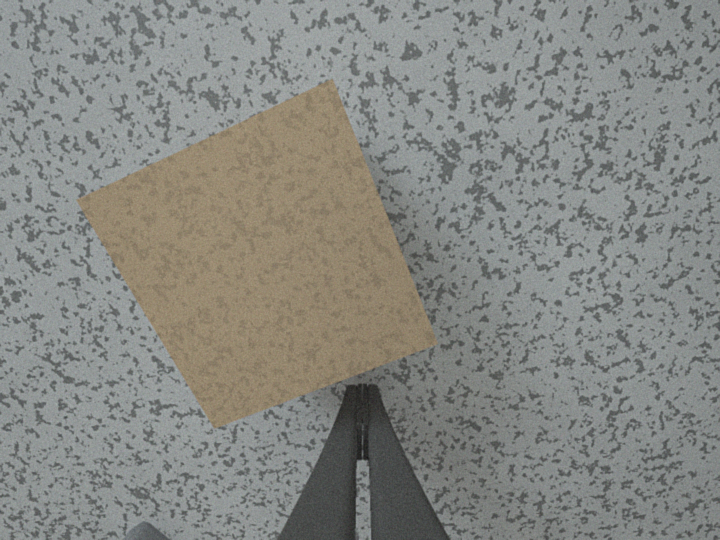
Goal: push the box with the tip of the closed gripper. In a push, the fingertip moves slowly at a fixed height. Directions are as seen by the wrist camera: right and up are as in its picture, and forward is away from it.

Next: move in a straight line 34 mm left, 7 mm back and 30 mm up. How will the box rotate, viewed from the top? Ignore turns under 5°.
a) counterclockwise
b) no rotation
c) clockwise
c
